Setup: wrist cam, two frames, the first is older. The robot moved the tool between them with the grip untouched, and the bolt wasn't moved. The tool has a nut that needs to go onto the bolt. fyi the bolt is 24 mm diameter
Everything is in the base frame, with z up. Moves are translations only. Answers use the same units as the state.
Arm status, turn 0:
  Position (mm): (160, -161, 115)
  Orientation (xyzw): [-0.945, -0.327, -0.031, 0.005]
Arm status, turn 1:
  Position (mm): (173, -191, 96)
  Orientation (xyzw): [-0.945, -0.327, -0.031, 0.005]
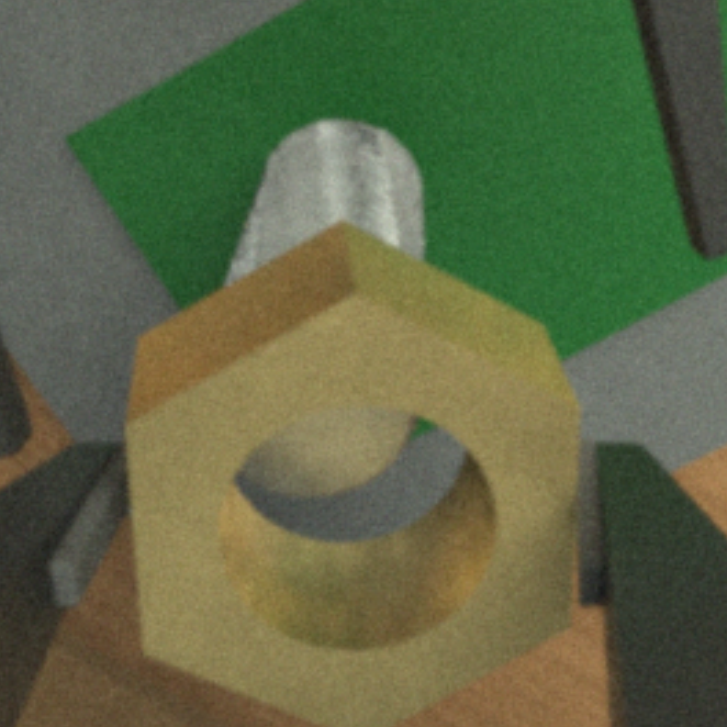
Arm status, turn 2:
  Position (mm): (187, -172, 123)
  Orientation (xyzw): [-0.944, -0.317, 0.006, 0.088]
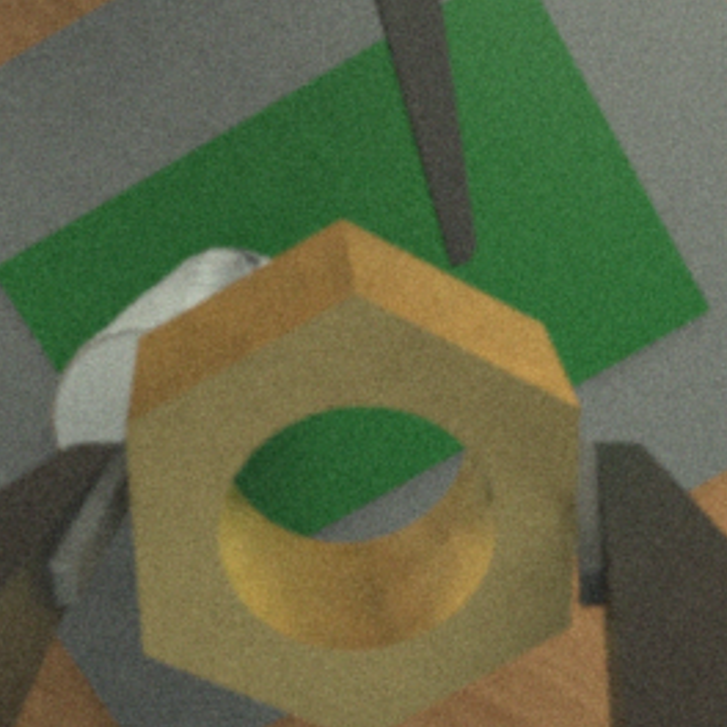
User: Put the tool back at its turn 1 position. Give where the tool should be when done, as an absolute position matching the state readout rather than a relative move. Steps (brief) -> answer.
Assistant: Now at (187, -172, 123)
Move by (-14, -19, -27)
x: 187 - 14 = 173
y: -172 - 19 = -191
z: 123 - 27 = 96
So: (173, -191, 96)
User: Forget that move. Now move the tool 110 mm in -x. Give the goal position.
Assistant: (77, -172, 123)
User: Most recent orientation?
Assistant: [-0.944, -0.317, 0.006, 0.088]
